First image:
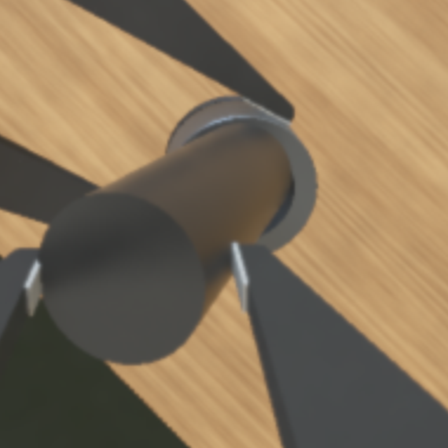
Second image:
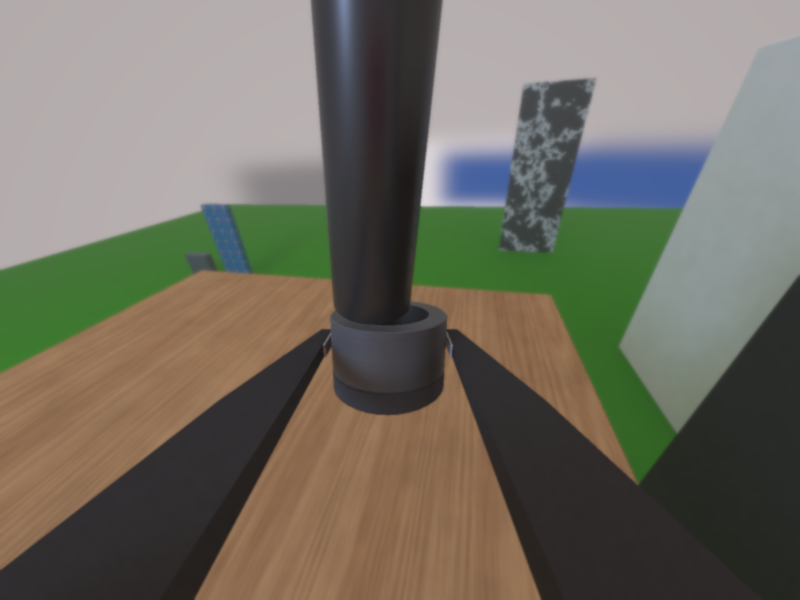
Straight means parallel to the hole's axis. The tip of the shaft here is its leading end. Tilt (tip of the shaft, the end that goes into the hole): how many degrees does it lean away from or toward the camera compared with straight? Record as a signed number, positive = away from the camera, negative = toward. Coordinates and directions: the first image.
13°
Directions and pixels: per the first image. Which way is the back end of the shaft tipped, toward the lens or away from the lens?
Toward the lens
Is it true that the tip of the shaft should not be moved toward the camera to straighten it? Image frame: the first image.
No
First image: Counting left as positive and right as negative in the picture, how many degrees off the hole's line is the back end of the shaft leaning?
16°
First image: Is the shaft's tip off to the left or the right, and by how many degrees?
The right, 16°
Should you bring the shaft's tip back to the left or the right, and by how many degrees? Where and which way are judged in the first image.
The left, 16°
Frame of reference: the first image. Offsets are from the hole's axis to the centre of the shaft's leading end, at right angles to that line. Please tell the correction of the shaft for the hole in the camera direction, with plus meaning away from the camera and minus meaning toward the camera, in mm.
+7.5 mm
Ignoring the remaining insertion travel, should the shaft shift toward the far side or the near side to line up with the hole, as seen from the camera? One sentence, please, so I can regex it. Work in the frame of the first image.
It should shift toward the far side.
